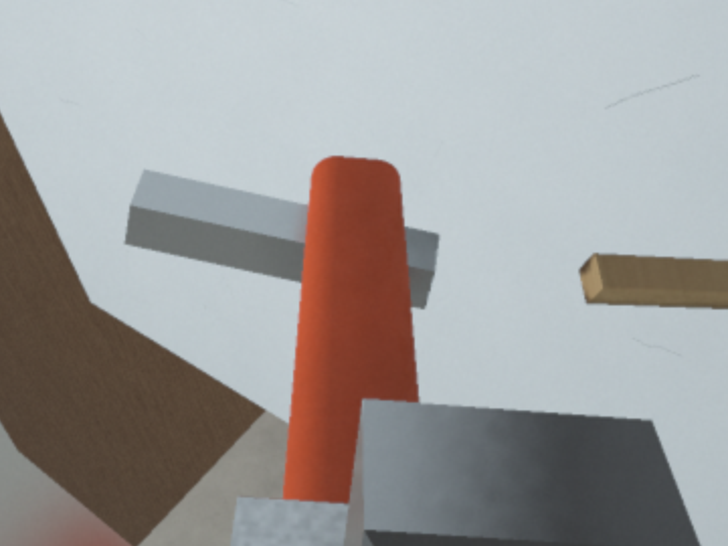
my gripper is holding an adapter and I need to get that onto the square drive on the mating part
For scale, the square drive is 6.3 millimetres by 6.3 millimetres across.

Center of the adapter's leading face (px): (430, 271)
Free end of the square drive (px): (590, 278)
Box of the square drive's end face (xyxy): [578, 252, 603, 305]
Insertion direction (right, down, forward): [0.97, 0.09, 0.24]
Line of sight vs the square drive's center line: 62 degrees
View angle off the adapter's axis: 83 degrees
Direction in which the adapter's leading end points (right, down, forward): [0.98, 0.22, 0.01]
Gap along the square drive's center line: 28.5 mm
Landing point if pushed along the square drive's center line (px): (601, 279)
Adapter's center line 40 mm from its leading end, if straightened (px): (160, 259)

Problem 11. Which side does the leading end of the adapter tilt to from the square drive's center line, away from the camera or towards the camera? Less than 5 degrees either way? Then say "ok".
Towards

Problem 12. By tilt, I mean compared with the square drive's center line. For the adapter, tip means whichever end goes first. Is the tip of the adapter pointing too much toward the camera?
Yes

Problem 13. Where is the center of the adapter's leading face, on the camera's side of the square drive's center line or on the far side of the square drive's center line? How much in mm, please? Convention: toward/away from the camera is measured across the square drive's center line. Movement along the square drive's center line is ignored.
Camera's side, 3.6 mm
